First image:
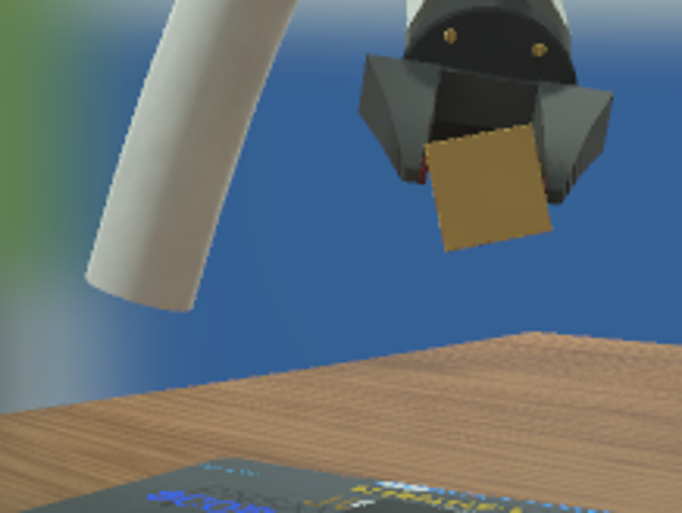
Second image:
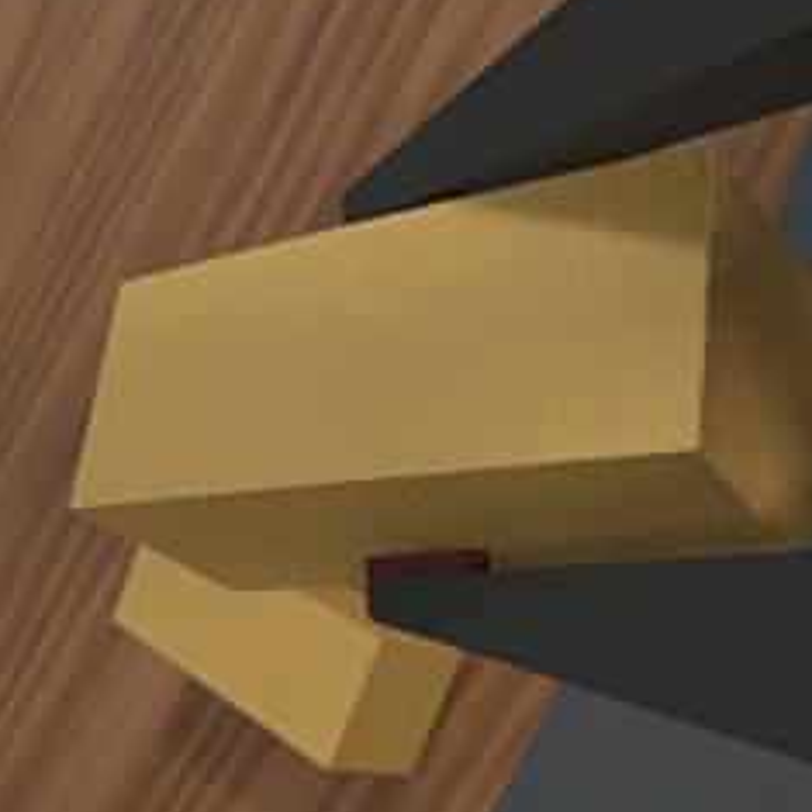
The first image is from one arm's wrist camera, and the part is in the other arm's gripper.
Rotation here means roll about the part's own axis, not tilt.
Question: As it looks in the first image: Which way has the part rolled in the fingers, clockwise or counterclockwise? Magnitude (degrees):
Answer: 20° counterclockwise
